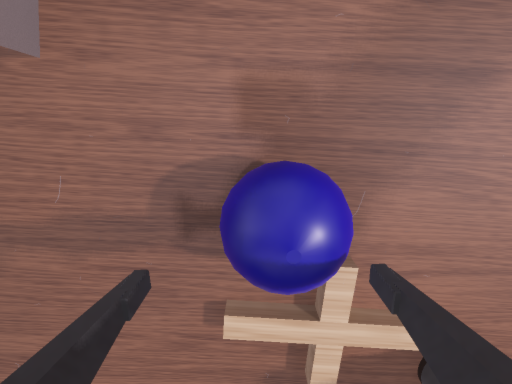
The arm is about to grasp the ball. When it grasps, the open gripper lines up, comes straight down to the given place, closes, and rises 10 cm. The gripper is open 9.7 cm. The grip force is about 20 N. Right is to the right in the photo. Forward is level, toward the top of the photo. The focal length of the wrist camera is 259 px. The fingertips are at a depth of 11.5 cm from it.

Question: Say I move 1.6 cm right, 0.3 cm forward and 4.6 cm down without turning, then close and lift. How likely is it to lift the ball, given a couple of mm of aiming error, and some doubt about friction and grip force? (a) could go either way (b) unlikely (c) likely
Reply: c

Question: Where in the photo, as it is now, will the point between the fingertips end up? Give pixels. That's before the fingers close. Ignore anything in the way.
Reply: (284, 229)

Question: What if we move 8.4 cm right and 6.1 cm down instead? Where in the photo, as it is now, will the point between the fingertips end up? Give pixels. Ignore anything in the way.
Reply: (383, 224)

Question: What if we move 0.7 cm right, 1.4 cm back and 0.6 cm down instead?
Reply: (275, 295)

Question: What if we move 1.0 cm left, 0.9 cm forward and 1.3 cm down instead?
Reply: (239, 244)

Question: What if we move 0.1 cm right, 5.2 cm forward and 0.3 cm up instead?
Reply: (262, 159)

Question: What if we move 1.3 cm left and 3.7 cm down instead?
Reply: (236, 240)

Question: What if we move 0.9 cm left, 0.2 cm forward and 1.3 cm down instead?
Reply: (241, 256)

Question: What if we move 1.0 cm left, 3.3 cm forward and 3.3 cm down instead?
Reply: (240, 186)
